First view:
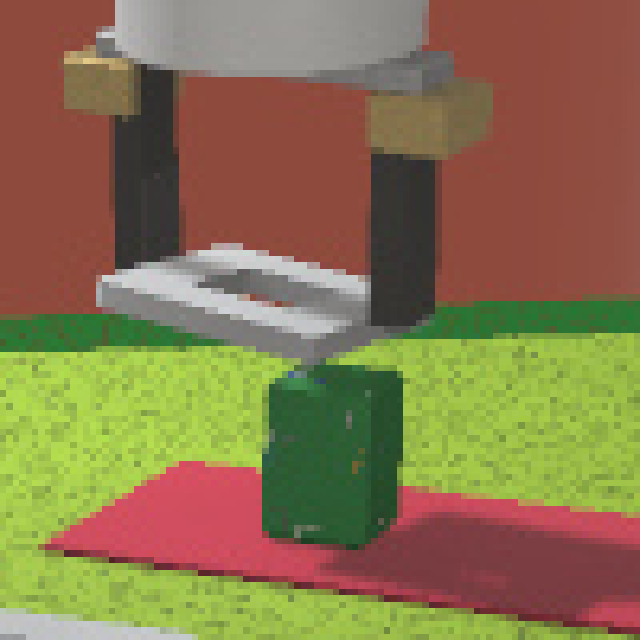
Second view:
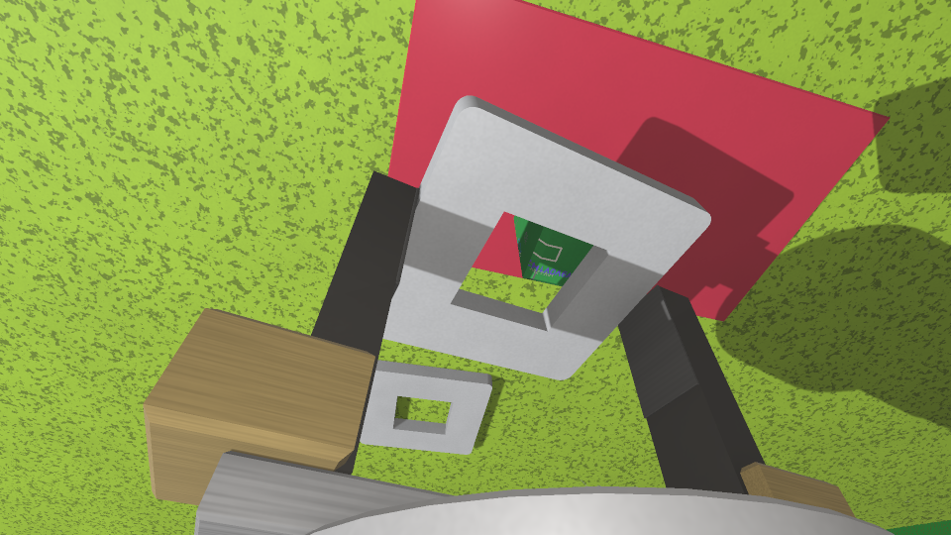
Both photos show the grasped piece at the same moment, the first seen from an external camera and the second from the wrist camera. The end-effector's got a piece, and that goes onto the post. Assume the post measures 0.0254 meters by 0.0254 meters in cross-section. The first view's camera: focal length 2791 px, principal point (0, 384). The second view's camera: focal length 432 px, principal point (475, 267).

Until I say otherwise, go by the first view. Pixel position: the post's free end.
(336, 373)
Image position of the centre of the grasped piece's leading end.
(264, 314)
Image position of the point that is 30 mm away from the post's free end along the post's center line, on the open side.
(341, 246)
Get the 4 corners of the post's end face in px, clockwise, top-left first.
(277, 377), (308, 360), (394, 369), (366, 387)
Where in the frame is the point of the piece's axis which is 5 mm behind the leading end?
(267, 294)
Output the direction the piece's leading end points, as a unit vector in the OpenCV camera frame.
[-0.09, 0.95, 0.28]
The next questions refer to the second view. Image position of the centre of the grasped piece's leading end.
(523, 261)
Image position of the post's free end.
(583, 255)
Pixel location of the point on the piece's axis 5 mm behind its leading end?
(527, 274)
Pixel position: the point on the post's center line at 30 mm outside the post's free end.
(611, 335)
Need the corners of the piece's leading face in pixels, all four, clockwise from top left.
(461, 89), (701, 201), (560, 363), (363, 314)
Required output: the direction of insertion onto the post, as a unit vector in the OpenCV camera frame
[0.00, -0.59, 0.81]
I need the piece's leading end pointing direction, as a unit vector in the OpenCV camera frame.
[-0.10, -0.62, 0.78]
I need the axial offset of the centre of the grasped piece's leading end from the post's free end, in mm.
11.9 mm
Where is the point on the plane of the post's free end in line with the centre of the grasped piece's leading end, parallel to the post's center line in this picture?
(519, 234)
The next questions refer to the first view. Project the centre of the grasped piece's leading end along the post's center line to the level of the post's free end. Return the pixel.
(263, 363)
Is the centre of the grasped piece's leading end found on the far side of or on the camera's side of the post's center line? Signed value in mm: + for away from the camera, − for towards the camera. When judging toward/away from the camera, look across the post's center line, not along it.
7.9
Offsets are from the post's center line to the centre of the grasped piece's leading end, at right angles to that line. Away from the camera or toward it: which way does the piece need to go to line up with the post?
toward
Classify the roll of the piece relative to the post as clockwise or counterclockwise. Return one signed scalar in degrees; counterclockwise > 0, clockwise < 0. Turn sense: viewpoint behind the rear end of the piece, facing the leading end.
-11
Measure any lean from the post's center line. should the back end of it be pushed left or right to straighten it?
left
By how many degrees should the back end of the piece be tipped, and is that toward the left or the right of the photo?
5°, toward the left.
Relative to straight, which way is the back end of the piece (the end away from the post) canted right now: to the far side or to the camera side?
Camera side
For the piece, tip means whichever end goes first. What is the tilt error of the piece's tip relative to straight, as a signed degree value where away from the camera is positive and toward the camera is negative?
+3°
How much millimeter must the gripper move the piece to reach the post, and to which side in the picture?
17.1 mm to the right
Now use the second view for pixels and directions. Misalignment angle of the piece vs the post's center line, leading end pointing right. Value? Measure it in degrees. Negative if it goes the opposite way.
-4
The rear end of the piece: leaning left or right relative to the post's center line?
Right
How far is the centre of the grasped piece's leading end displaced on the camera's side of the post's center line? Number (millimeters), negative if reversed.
11.8
